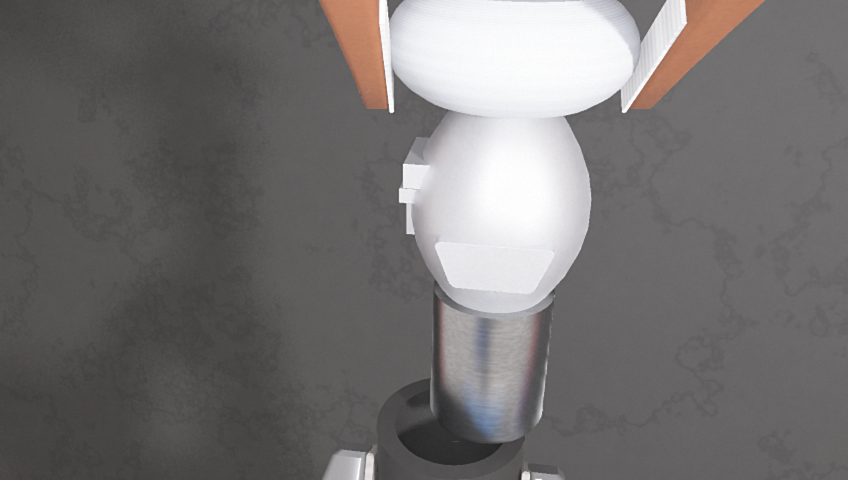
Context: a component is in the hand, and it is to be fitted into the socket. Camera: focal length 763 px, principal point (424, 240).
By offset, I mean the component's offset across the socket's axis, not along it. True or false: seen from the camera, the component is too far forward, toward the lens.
False
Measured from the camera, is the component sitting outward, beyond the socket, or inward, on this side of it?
Outward
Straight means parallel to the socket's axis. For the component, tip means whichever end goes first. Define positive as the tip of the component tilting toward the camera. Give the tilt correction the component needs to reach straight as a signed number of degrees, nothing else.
-3
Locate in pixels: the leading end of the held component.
(485, 408)
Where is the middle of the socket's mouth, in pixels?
(450, 423)
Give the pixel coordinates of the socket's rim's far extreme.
(454, 387)
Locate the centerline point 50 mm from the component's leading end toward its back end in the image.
(501, 171)
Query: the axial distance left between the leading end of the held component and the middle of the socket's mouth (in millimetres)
3 mm
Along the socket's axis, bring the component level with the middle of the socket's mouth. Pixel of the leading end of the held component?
(484, 420)
